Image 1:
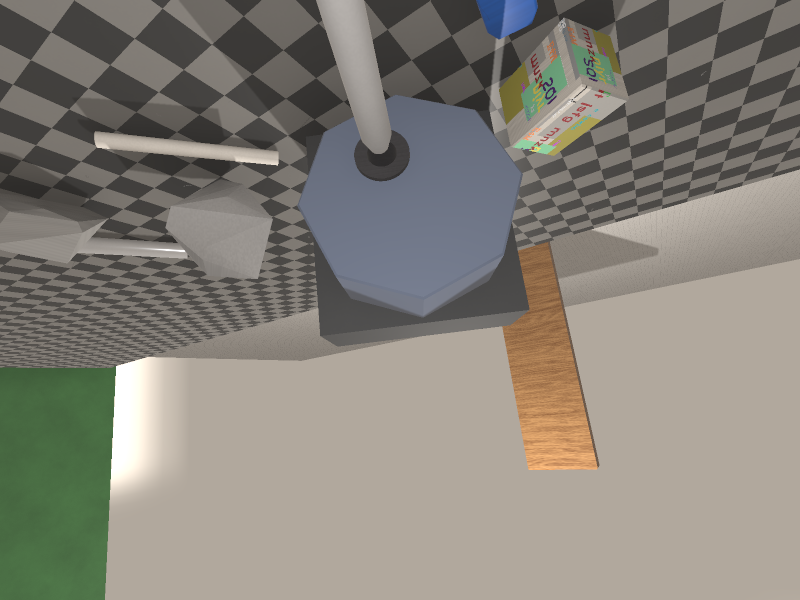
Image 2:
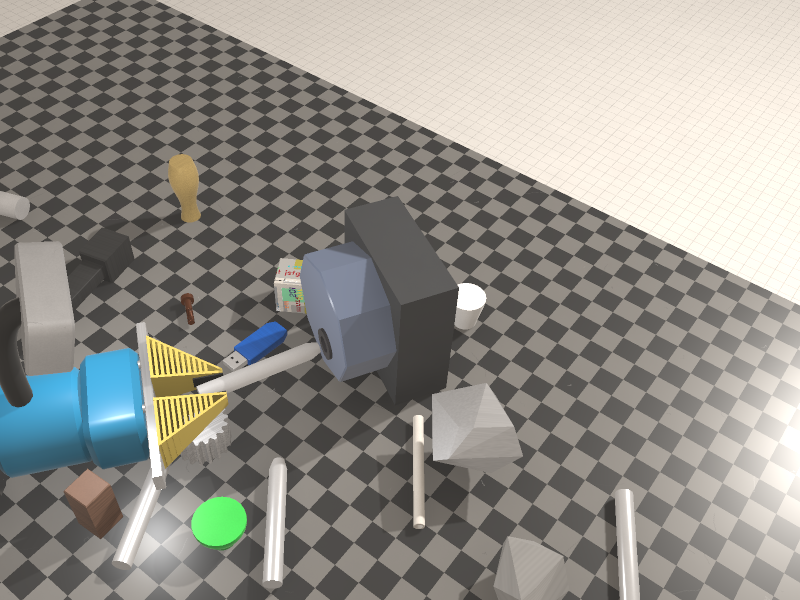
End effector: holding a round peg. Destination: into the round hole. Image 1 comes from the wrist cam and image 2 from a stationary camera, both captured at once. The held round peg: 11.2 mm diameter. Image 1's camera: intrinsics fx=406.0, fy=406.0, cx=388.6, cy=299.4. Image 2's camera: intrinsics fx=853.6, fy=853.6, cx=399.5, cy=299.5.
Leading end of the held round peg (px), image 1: [379, 146]
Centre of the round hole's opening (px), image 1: [381, 153]
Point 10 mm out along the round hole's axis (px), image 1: [379, 137]
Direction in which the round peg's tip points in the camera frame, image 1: [0.14, 0.26, 0.95]
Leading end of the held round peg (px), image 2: [318, 347]
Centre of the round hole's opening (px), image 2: [323, 344]
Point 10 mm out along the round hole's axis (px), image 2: [309, 348]
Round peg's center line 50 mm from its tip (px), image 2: [246, 375]
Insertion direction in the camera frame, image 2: [0.91, -0.27, 0.30]
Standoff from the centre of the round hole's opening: 3.9 mm
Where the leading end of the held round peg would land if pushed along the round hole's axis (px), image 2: [324, 345]
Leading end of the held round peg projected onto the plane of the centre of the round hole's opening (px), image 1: [380, 152]
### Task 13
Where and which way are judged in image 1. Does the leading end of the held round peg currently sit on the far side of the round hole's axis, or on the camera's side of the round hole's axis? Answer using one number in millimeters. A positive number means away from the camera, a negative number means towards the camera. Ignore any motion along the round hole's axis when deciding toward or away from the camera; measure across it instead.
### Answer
0.6
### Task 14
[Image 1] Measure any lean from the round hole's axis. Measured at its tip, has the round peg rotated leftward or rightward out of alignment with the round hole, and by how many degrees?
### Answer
Rightward, 3.7°
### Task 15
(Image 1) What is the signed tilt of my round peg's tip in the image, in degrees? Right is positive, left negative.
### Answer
3.7°
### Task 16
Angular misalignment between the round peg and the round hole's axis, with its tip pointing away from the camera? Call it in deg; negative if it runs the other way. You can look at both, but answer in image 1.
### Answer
-2.5
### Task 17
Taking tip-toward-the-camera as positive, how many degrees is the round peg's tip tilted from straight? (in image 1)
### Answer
2.5 degrees
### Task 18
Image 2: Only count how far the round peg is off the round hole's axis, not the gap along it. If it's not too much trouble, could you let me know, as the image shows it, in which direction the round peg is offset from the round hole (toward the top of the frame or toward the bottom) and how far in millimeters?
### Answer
Toward the bottom of the frame, 0.8 mm
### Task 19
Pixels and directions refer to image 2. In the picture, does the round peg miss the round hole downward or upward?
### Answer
It misses downward in the picture.
